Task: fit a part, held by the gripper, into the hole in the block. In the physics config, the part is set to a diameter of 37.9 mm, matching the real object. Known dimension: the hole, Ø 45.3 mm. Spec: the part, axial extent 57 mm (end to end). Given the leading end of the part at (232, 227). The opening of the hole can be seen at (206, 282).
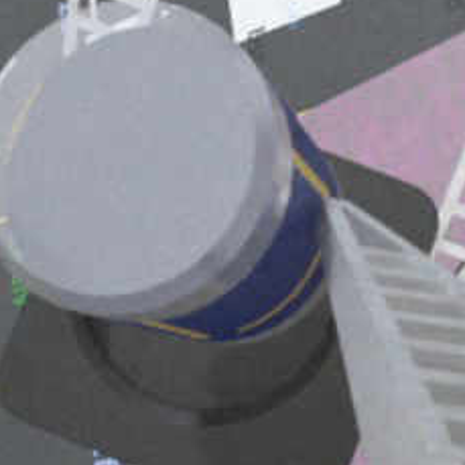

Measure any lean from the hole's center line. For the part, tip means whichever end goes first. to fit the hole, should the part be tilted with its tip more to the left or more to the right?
left
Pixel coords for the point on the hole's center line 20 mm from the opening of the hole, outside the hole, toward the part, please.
(194, 284)
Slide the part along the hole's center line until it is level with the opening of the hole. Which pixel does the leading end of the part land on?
(238, 230)
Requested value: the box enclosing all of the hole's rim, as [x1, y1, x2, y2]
[77, 154, 335, 414]
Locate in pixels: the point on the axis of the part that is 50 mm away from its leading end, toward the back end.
(131, 160)
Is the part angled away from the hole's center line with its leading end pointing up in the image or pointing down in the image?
Down
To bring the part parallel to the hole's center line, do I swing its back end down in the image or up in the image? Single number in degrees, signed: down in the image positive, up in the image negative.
7
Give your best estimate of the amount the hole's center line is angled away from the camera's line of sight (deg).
5 deg
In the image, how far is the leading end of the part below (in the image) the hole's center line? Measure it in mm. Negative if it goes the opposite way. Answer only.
-9.1
